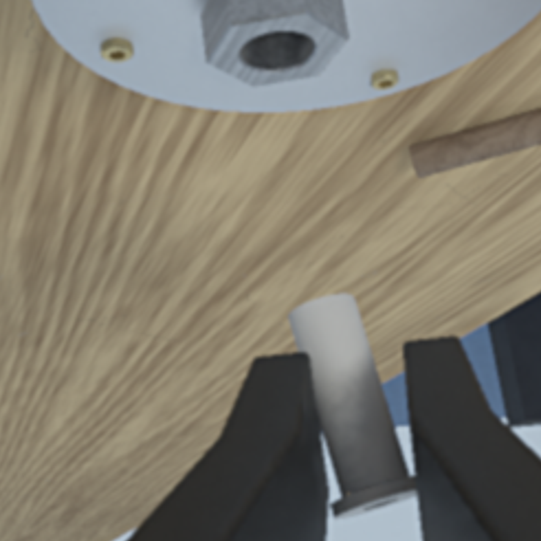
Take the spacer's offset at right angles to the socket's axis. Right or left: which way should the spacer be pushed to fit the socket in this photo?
It should be pushed to the left.

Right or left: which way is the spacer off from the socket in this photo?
It's off to the right.

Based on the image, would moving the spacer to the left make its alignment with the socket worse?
No

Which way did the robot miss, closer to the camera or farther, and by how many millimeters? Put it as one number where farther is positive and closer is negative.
+2.9 mm

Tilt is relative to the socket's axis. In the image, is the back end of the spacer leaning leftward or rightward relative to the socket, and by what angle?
Rightward, 8.1°
